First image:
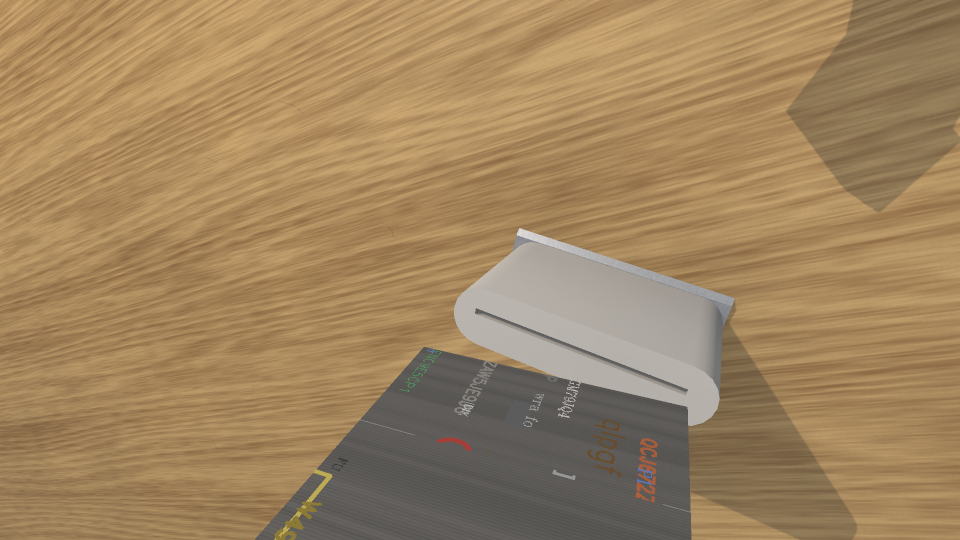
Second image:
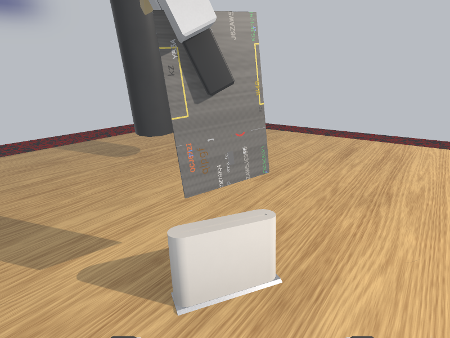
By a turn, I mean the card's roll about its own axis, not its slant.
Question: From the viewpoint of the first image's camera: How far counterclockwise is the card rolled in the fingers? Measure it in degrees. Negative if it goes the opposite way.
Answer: 15.3
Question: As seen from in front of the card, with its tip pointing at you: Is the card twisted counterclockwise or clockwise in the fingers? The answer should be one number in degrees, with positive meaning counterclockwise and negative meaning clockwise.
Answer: -15.3
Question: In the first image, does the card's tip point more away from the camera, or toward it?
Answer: Away
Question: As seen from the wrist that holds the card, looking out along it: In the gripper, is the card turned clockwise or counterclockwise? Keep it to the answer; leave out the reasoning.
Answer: Counterclockwise
